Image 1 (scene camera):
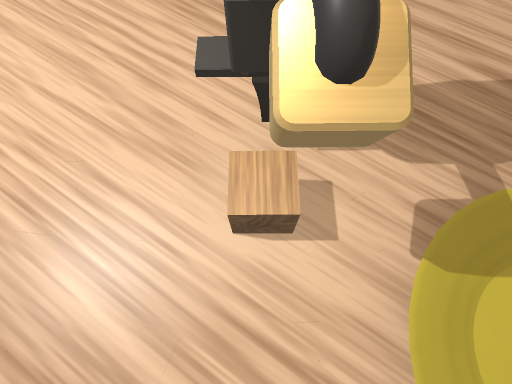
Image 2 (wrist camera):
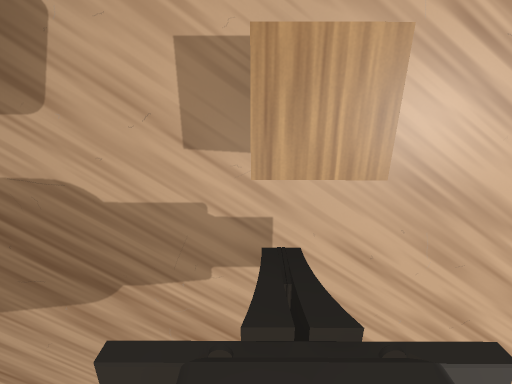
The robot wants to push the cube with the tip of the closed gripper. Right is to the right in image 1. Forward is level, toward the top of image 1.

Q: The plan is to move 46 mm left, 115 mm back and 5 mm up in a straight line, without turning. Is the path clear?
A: No
